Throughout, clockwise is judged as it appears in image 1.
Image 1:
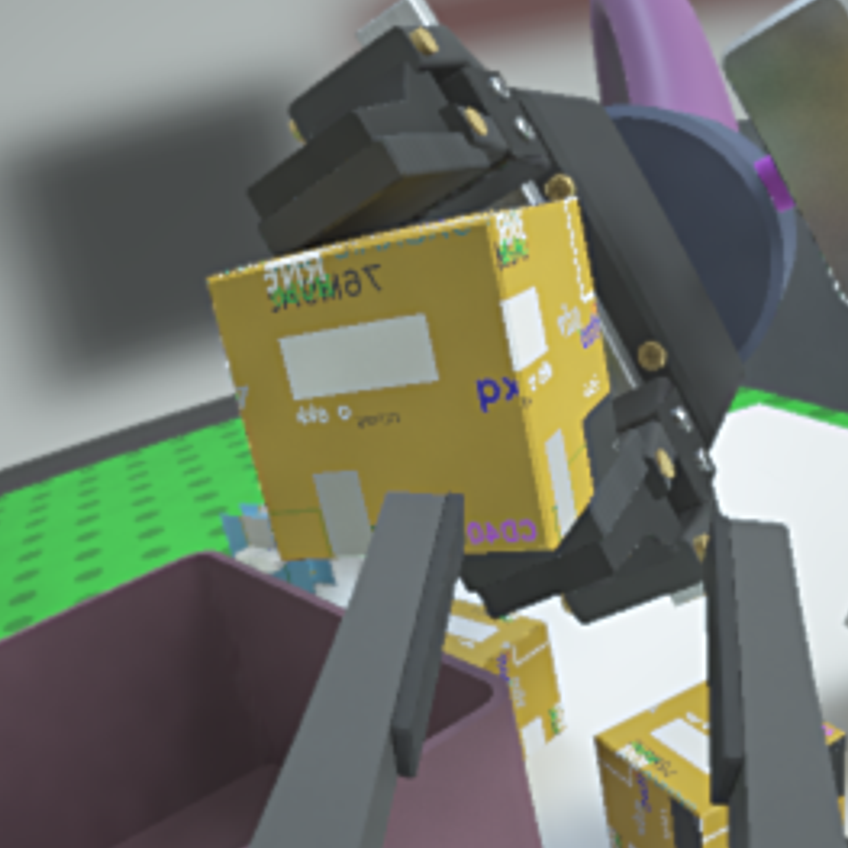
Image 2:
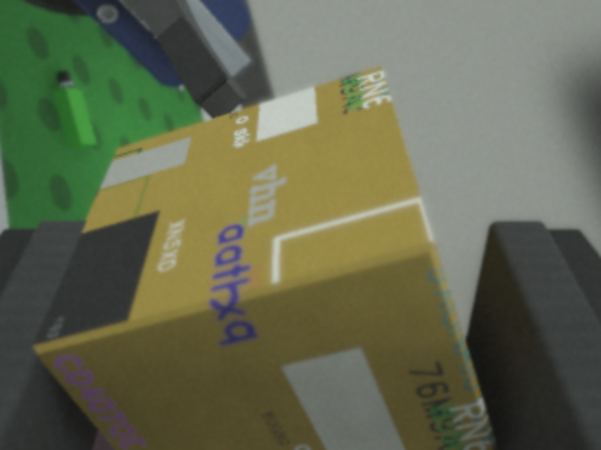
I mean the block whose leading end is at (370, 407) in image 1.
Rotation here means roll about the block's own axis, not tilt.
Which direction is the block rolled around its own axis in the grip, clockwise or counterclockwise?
Clockwise
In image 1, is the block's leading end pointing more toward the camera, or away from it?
Toward
